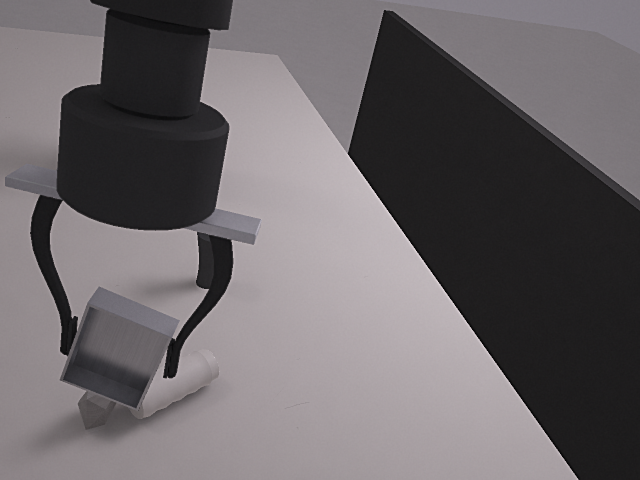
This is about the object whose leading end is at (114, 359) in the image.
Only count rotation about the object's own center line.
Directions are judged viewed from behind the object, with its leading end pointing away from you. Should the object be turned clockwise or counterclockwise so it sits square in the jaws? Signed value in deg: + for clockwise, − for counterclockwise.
13

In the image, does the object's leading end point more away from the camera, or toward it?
Toward

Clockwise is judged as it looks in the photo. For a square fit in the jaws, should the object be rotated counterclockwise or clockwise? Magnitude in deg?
13° counterclockwise

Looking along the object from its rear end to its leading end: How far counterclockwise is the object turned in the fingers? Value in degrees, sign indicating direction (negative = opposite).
13

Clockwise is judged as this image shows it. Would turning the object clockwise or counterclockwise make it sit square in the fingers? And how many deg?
13° counterclockwise
